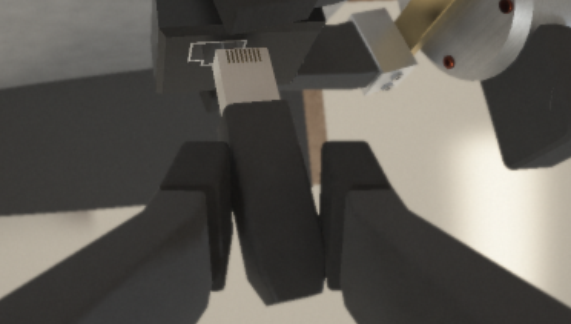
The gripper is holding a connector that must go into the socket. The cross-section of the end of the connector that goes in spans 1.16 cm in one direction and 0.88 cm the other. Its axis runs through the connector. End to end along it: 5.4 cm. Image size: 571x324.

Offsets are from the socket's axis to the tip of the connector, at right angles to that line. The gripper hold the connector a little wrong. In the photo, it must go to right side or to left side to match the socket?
Left side
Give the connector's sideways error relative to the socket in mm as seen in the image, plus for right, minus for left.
+4.7 mm
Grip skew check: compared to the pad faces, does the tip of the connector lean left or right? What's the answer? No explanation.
Left
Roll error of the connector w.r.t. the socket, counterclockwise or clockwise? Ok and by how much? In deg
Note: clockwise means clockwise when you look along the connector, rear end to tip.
1° clockwise
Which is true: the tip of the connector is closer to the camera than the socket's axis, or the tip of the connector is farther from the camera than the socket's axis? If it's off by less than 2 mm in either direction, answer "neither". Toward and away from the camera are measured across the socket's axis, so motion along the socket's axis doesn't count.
neither
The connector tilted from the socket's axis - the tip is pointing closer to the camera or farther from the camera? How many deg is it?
2° farther
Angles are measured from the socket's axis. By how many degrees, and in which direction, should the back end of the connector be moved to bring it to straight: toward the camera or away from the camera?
2°, away from the camera
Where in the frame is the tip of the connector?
(239,55)
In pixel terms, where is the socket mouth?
(217,50)
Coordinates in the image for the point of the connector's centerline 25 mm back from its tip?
(261,158)
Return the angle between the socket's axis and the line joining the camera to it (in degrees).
58
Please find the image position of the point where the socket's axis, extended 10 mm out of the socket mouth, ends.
(223,88)
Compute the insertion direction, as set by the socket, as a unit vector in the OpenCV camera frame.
[-0.21, -0.91, 0.36]
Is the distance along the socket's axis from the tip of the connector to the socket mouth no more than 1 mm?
No
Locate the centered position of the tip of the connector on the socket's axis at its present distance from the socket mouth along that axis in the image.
(218,62)
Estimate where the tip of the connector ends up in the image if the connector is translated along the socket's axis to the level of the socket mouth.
(236,44)
